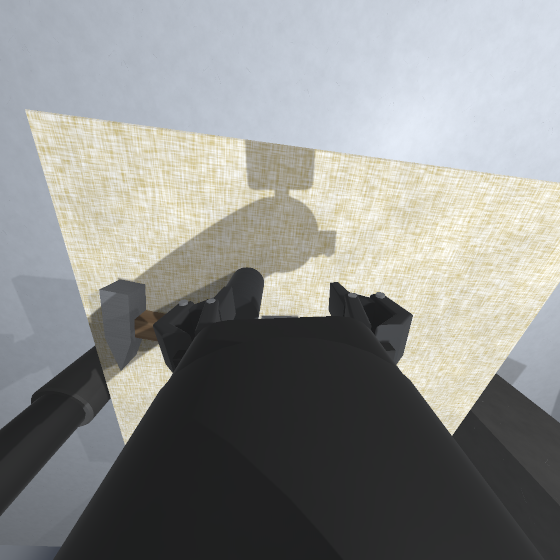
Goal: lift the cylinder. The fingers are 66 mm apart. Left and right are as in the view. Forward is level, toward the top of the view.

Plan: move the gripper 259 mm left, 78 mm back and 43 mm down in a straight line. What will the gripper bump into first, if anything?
Nothing
